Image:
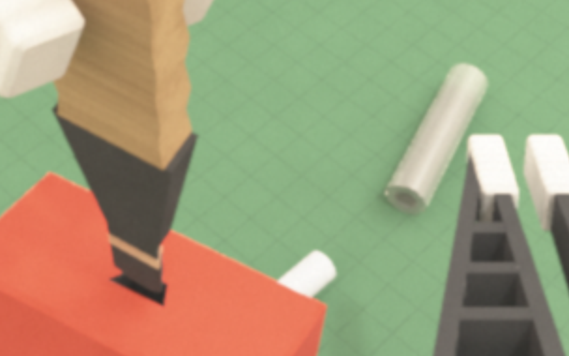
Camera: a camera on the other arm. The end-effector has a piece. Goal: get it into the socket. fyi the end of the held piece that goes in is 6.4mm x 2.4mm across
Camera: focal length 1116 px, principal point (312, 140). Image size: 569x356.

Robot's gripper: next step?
Swing the piece's rear end 4 degrees to the right and 17 degrees further from the camera, pivoting on its tip. Then slide it straight in.
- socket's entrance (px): (143, 284)
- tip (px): (144, 281)
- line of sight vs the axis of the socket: 41 degrees
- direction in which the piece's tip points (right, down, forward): [-0.08, 0.52, 0.85]
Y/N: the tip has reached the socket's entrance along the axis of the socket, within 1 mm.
yes
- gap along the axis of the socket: 0.4 mm
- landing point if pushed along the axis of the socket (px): (144, 284)
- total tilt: 17 degrees
